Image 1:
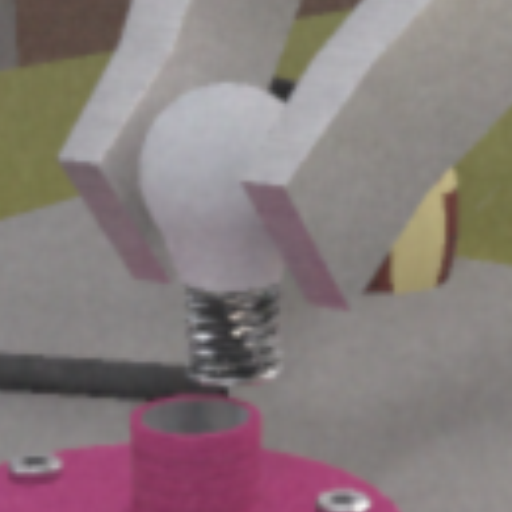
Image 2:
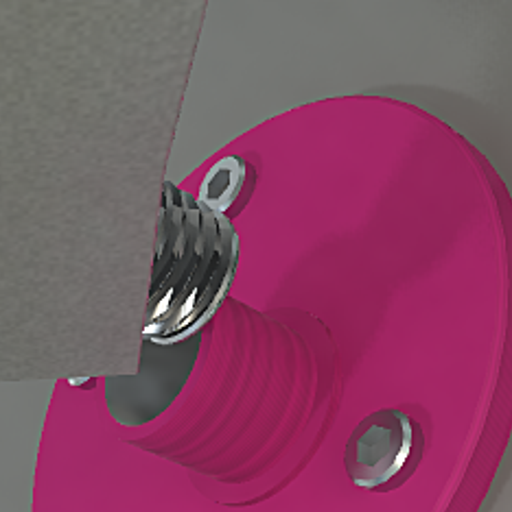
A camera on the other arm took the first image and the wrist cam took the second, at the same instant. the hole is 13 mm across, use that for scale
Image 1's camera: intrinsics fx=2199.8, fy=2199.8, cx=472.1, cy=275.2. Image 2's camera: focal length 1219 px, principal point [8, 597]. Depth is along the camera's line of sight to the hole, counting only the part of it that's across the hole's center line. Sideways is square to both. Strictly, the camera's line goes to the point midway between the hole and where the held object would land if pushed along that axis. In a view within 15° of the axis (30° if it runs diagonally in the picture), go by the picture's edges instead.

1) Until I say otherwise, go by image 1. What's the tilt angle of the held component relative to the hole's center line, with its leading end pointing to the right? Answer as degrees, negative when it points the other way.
0.6
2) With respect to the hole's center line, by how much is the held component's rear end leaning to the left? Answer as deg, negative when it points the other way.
0.6
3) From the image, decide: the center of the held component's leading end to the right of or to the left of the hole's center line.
Right
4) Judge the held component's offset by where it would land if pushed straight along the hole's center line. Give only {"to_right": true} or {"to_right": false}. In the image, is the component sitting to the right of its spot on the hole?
{"to_right": true}
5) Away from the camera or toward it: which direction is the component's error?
Away from the camera.
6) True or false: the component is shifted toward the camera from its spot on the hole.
False
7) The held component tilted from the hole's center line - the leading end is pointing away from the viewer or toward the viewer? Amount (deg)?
1.3° toward
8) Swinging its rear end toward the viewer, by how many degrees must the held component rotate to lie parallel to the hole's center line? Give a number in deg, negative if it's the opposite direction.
1.3
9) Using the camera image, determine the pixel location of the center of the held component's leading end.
[234, 373]
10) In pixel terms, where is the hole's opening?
[195, 416]
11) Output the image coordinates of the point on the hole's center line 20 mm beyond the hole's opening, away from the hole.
[191, 255]
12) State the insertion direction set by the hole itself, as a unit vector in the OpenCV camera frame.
[-0.01, 0.96, 0.27]
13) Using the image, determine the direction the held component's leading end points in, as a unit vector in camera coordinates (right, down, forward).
[0.00, 0.97, 0.25]
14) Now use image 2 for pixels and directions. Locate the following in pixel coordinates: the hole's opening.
[151, 357]
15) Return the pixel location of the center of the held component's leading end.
[192, 282]
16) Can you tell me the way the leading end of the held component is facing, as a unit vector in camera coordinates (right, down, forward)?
[0.81, 0.27, 0.53]
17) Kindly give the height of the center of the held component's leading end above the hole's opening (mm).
3
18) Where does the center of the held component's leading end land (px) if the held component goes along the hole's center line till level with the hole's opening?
[217, 295]
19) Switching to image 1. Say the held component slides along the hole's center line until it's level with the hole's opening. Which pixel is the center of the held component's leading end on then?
[234, 396]
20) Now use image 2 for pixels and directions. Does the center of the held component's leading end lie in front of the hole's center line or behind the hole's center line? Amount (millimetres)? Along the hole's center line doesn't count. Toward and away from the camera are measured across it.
5 mm in front
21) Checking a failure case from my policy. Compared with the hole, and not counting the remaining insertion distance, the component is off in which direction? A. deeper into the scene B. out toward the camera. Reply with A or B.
B
